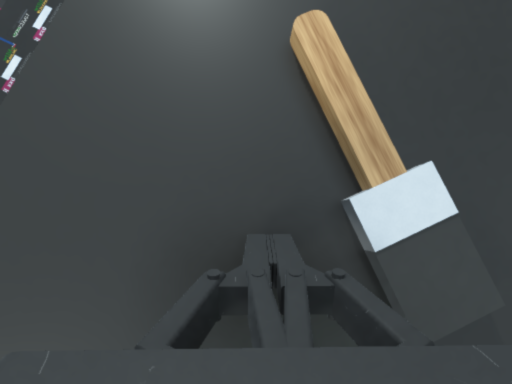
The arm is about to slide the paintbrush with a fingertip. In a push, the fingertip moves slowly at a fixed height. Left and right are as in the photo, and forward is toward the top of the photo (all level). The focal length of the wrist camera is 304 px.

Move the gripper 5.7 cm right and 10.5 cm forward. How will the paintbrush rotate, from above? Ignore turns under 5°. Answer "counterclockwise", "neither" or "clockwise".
clockwise
